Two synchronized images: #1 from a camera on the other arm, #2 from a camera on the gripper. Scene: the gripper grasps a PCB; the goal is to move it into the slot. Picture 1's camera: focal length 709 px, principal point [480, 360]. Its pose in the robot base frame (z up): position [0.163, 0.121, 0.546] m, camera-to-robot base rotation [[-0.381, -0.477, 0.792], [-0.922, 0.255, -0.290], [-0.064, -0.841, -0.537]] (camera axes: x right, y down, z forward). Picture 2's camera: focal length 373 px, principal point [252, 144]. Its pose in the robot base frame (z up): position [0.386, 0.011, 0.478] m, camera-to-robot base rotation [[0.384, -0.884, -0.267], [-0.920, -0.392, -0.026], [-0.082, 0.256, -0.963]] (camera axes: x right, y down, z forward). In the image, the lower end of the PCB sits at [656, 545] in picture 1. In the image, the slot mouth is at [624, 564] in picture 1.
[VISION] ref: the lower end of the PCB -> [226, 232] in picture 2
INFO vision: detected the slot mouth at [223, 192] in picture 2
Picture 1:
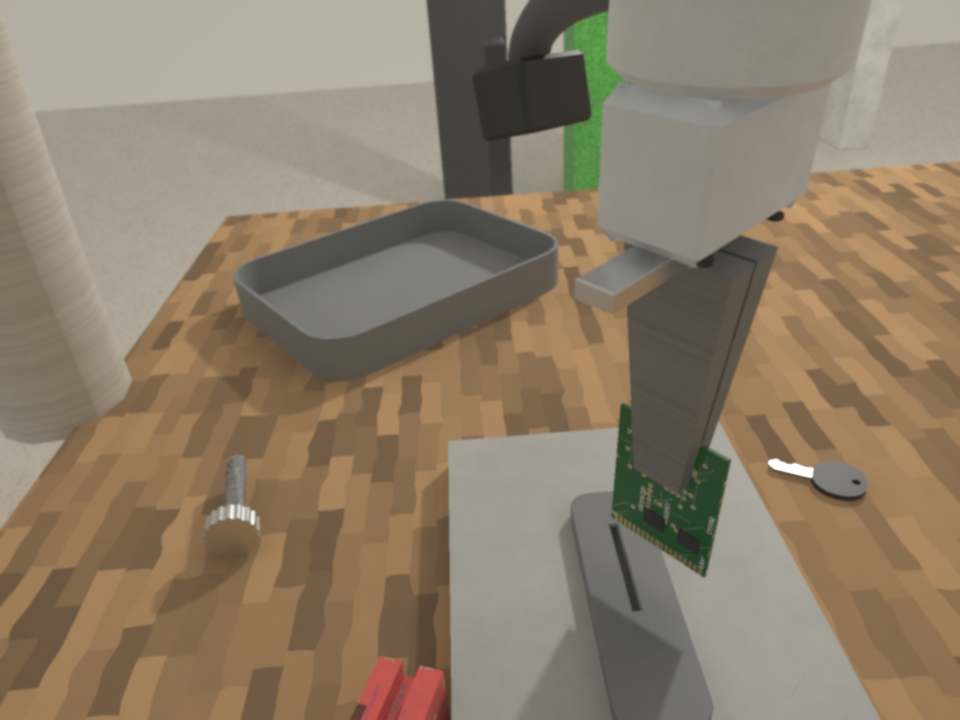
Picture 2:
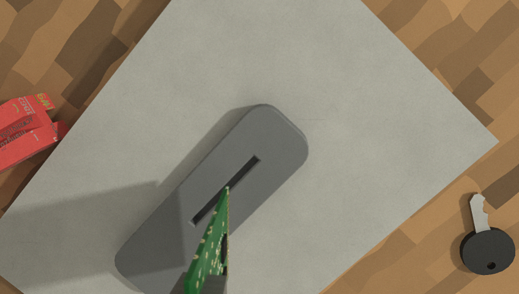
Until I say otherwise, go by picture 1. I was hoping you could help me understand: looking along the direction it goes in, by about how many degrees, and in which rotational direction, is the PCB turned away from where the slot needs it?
41° counterclockwise
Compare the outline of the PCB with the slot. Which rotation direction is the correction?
Clockwise
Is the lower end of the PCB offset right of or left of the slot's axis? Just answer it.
right
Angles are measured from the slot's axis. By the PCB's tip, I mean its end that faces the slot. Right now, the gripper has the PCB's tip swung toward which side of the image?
Left
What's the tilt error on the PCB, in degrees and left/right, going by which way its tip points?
2° left
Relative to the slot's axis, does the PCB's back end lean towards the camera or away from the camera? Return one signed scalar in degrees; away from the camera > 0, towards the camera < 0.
-3
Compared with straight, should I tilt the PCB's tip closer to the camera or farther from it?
Closer to the camera.
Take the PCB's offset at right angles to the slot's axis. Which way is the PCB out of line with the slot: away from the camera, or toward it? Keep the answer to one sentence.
It is out of line toward the camera.
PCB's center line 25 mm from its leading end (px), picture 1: [663, 497]
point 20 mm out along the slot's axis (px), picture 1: [626, 527]
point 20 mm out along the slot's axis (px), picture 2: [214, 212]
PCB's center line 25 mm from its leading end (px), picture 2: [213, 272]
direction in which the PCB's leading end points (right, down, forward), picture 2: [0.11, -0.30, 0.95]
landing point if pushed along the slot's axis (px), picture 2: [232, 215]
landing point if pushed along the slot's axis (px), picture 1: [653, 573]
